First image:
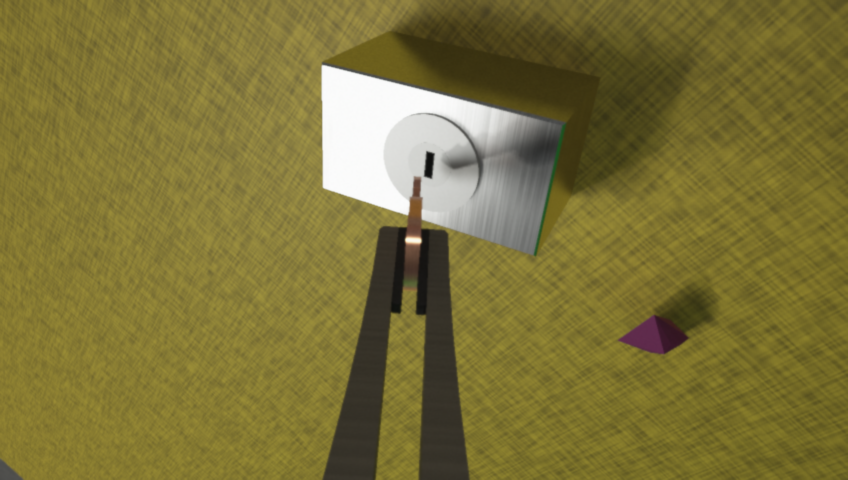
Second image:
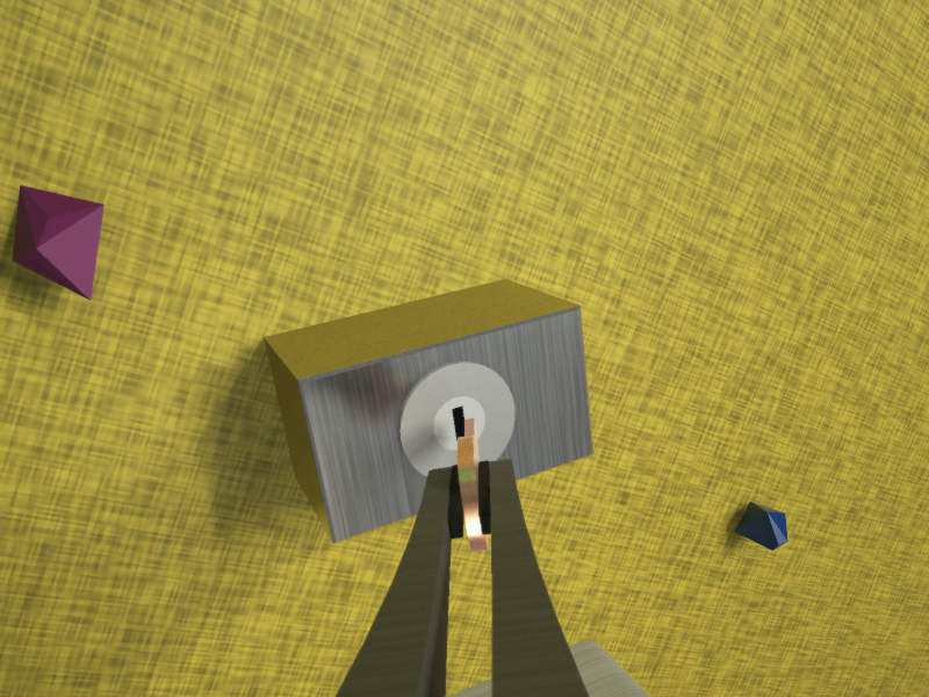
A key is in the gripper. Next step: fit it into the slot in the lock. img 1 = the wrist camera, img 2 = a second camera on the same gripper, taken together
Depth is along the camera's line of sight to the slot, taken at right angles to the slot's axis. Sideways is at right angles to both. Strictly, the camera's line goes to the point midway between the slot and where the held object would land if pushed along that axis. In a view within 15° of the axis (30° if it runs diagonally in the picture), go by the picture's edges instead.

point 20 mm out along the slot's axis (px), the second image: (494, 451)
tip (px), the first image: (417, 180)
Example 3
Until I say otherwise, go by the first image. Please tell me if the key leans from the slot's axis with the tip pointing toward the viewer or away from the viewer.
away
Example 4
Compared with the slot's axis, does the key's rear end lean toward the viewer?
yes
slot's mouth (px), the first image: (429, 165)
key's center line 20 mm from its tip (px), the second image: (472, 466)
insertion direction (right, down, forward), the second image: [-0.40, -0.24, 0.88]
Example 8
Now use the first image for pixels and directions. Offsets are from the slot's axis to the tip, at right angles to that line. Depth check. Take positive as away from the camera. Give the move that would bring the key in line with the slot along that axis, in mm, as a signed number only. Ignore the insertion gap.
-1.0
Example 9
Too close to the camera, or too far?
Too far.
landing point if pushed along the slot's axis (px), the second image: (458, 418)
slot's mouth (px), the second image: (459, 423)
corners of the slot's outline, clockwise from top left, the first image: (426, 150), (435, 153), (432, 179), (423, 176)
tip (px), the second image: (471, 429)
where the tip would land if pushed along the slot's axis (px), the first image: (429, 169)
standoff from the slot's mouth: 8.0 mm
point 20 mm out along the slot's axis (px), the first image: (398, 193)
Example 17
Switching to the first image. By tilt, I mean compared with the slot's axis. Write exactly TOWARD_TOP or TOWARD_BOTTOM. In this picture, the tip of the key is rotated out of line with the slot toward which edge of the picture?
TOWARD_TOP
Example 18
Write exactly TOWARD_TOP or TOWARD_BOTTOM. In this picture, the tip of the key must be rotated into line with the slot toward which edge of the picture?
TOWARD_BOTTOM
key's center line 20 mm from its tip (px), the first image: (414, 217)
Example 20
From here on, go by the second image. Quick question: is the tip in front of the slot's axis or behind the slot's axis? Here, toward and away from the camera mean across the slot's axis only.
in front
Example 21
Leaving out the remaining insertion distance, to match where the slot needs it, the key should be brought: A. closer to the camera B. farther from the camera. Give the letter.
B
